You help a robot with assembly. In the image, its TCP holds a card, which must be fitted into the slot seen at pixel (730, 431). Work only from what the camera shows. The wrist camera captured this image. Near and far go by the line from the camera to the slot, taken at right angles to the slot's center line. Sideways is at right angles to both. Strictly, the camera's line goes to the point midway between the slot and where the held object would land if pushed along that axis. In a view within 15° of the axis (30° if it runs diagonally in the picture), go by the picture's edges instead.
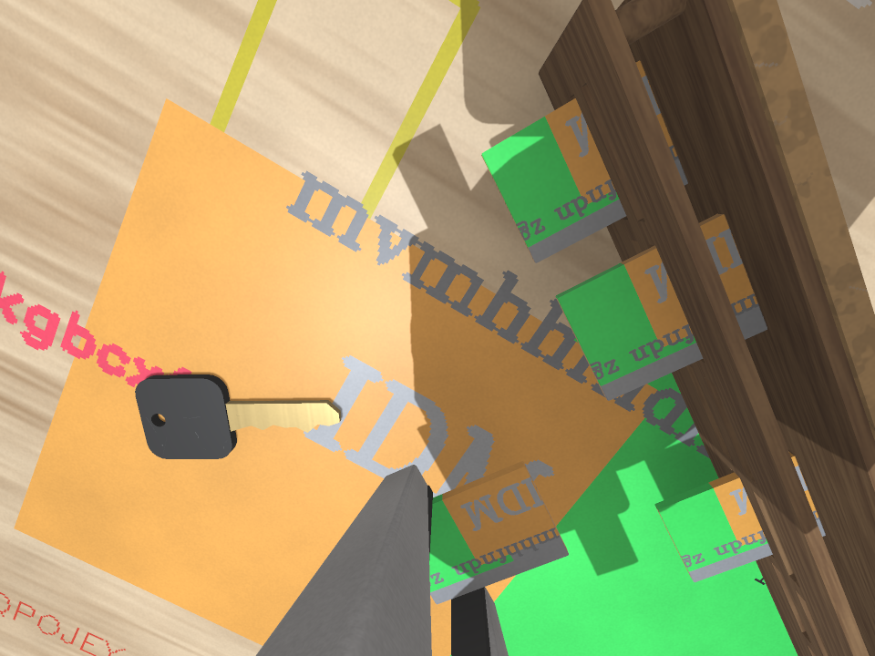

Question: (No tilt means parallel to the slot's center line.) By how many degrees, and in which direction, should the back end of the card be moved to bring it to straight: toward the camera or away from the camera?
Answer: 3°, away from the camera

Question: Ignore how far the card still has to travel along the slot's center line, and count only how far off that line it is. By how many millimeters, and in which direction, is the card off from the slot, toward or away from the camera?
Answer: 5 mm toward the camera
